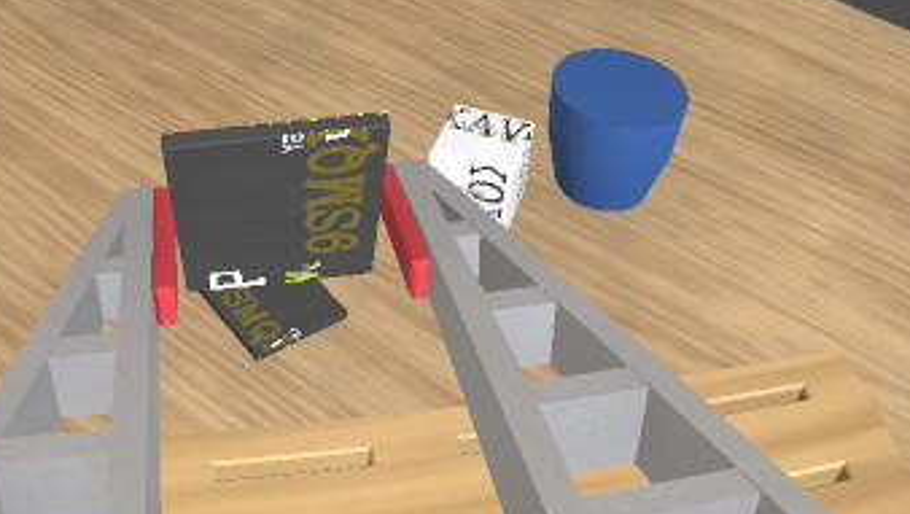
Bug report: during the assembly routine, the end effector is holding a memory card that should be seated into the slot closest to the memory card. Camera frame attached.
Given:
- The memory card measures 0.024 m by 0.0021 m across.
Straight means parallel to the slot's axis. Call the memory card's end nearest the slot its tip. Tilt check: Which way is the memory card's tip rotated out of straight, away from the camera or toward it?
The tip is rotated 17.2° away from the camera.

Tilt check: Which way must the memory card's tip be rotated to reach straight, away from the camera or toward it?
The tip must be rotated 17.2° toward the camera.

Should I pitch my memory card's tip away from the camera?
No.

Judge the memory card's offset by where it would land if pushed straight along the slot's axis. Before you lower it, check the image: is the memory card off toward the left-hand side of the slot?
Yes
